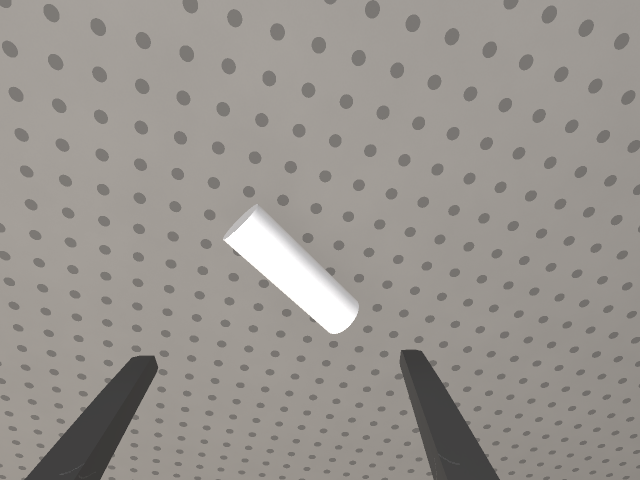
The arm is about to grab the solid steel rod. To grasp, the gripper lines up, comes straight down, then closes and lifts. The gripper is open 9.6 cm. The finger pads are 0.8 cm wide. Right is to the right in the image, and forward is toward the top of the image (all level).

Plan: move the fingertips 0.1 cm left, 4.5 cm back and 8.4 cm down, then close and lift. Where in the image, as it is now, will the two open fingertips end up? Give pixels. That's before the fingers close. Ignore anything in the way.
(225, 313) and (362, 310)

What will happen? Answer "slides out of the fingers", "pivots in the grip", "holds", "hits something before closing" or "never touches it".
slides out of the fingers
